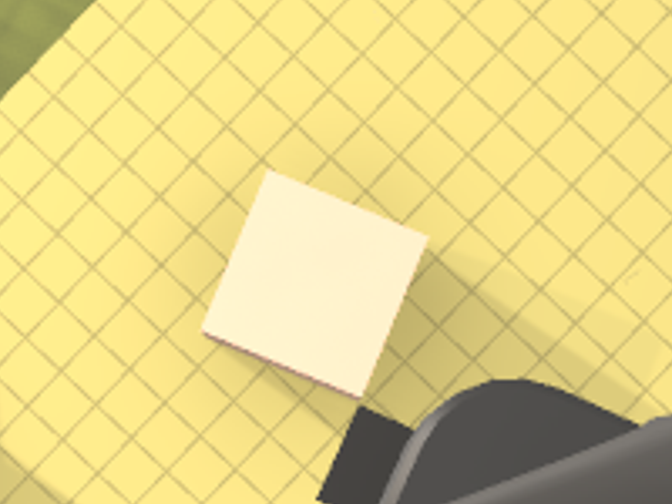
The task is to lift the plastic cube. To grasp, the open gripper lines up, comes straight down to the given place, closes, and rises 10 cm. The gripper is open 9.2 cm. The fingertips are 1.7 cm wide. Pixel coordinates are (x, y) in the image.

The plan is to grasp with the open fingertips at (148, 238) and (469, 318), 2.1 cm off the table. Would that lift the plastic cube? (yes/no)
yes
